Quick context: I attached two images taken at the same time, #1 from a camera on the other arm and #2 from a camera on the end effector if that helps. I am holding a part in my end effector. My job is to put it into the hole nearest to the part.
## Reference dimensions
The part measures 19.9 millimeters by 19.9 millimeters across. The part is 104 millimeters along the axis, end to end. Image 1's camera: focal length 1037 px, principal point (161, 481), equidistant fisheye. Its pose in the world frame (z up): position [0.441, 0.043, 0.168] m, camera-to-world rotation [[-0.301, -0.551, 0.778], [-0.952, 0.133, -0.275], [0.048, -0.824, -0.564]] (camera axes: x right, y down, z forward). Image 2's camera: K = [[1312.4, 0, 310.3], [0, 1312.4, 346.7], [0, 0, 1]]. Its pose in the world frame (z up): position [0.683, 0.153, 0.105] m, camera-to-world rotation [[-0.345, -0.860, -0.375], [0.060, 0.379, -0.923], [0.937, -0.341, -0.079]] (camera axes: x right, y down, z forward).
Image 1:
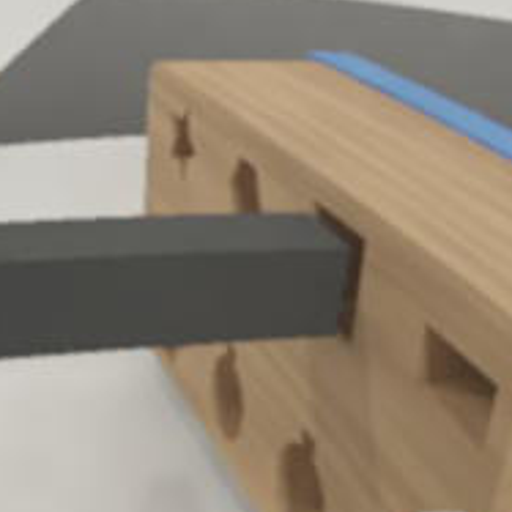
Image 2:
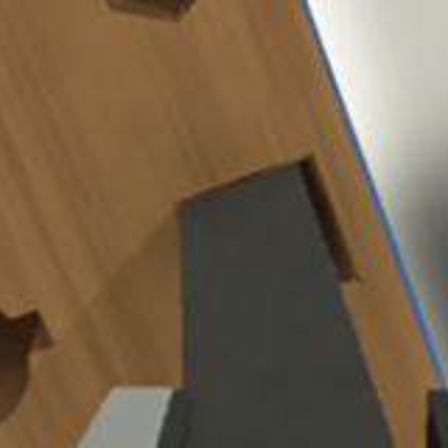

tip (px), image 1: (324, 273)
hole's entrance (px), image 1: (331, 272)
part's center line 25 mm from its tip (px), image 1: (214, 277)
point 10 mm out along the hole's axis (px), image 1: (288, 275)
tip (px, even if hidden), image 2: (258, 237)
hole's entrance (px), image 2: (268, 245)
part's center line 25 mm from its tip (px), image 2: (268, 287)
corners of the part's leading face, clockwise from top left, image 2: (186, 205), (292, 167), (328, 267), (225, 304)
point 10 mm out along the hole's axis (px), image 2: (269, 264)
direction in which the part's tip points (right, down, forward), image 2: [-0.10, -0.37, 0.92]
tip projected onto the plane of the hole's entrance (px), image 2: (258, 236)
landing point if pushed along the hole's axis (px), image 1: (326, 272)
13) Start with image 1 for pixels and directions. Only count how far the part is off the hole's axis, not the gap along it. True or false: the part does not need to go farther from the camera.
True
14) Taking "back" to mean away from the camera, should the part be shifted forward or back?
forward
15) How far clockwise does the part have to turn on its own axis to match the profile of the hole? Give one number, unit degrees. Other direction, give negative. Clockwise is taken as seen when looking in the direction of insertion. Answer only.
-1
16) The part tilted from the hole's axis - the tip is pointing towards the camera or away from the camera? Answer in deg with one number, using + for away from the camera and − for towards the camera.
1
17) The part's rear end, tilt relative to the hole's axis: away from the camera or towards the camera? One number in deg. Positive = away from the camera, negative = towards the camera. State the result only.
-1
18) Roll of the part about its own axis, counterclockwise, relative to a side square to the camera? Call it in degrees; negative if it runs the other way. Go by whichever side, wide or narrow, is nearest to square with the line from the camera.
-25
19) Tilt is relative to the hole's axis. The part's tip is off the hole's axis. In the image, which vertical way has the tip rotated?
Down
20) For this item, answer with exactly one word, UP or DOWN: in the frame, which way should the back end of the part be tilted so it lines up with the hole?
DOWN
